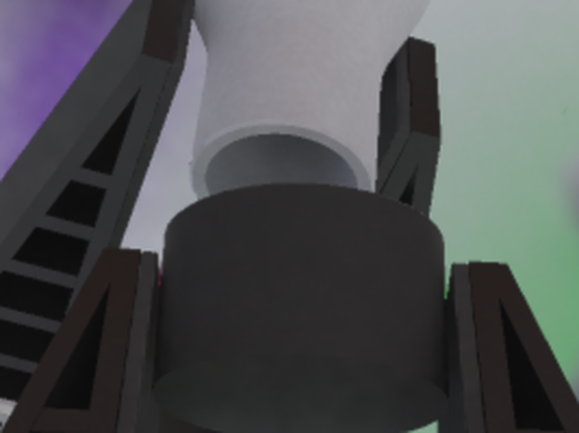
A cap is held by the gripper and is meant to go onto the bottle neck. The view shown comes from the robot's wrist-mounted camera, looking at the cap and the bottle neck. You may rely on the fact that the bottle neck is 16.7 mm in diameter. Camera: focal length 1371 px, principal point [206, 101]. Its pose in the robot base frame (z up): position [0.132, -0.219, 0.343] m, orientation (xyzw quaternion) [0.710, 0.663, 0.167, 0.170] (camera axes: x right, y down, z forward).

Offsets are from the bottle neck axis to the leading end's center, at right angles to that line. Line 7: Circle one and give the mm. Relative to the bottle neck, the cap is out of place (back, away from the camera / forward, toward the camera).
Forward, toward the camera, 4.8 mm
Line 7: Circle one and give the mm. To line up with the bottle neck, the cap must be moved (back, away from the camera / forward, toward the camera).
Back, away from the camera, 4.8 mm
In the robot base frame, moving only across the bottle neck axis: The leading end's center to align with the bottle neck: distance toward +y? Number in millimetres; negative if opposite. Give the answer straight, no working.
-2.7
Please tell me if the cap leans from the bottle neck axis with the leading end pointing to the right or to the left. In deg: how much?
Left, 3.7°
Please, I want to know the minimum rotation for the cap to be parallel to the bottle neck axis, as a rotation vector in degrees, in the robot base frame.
[2, -15, -3]
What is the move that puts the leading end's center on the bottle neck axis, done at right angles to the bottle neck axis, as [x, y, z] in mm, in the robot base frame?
[4.2, -2.7, -1.8]
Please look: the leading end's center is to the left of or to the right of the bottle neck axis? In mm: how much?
Right, 2.4 mm
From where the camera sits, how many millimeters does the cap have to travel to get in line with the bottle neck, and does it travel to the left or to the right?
2.4 mm, to the left
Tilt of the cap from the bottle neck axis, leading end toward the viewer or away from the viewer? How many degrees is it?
Toward, 14.6°
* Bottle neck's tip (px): [281, 185]
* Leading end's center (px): [303, 241]
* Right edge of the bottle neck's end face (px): [374, 195]
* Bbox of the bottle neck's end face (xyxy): [189, 121, 374, 243]
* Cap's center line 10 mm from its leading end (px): [300, 359]
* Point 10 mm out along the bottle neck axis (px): [271, 275]
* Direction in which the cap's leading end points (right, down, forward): [0.06, -0.87, 0.48]
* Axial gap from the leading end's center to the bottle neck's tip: 9.8 mm
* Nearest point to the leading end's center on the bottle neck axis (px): [271, 273]
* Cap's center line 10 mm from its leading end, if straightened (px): [293, 343]
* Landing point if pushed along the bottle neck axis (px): [311, 152]
